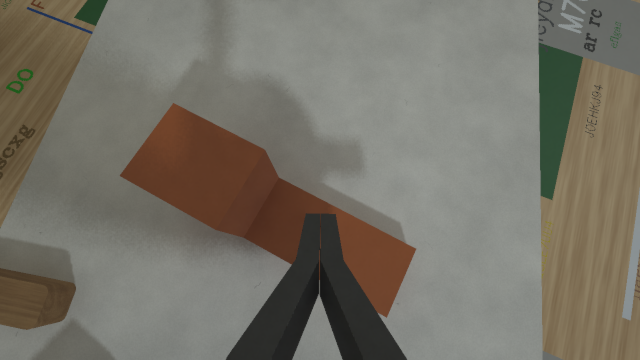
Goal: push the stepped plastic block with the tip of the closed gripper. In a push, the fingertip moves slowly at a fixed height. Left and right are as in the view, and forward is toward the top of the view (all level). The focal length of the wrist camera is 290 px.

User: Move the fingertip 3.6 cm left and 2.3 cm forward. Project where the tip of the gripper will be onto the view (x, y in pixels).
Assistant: [237, 177]

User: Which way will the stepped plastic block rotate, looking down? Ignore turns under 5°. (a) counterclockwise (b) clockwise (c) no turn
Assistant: c
